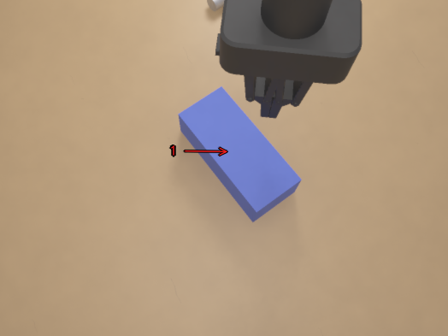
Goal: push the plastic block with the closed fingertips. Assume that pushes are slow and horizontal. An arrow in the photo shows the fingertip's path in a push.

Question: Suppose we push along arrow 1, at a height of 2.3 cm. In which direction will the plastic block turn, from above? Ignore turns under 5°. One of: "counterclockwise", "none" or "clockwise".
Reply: clockwise
